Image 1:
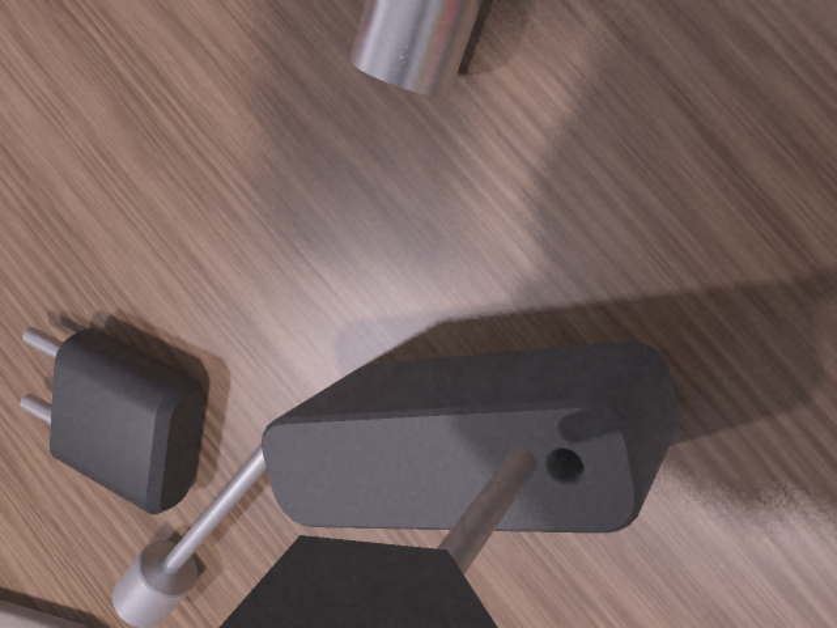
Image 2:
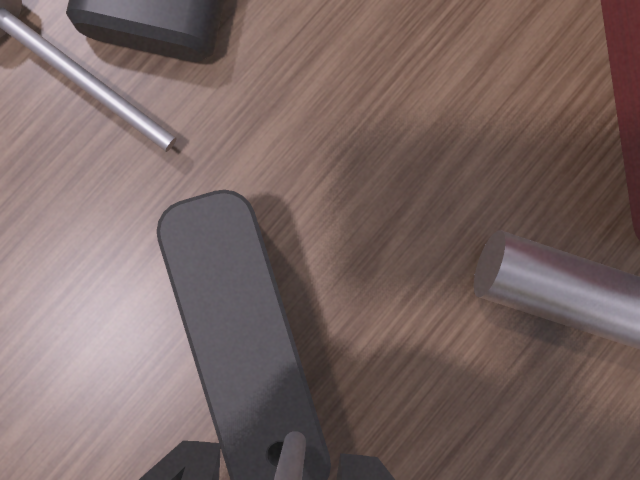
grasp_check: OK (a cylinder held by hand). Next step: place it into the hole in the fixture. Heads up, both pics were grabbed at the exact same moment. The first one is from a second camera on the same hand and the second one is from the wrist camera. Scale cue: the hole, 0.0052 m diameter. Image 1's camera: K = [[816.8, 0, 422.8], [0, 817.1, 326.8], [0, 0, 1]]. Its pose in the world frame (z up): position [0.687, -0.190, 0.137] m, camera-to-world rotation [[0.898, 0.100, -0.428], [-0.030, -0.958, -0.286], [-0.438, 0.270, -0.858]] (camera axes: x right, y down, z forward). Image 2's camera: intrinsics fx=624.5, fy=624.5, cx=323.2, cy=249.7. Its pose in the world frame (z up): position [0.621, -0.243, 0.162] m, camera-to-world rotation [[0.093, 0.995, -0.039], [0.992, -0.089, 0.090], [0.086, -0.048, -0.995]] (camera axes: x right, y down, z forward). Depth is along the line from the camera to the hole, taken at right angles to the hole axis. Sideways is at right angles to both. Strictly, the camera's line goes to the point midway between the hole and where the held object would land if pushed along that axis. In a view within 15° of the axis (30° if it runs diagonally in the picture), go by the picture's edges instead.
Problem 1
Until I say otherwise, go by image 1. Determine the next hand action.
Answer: Swing the cylinder's tail end 4.8° nearer to the camera, pivoting on its tip. Shift the cylinder 5 mm to the right and 1 mm further from the camera. Then slide it straight in.

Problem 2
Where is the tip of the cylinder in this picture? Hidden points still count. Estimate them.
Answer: (522, 461)

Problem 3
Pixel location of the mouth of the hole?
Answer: (565, 466)

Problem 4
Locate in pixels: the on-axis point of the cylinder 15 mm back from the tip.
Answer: (479, 520)

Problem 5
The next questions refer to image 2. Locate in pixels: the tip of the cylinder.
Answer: (295, 442)

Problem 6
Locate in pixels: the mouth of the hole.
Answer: (279, 455)

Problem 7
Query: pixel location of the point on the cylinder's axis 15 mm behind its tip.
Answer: (290, 464)

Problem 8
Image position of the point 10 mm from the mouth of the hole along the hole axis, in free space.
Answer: (280, 469)

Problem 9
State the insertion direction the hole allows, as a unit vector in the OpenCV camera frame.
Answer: [-0.09, 0.05, 1.00]

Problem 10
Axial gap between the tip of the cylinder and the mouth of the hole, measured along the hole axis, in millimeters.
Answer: 7 mm

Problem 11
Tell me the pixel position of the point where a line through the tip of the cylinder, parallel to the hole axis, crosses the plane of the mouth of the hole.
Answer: (293, 433)

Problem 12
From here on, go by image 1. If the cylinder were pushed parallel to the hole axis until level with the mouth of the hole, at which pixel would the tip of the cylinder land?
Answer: (538, 441)
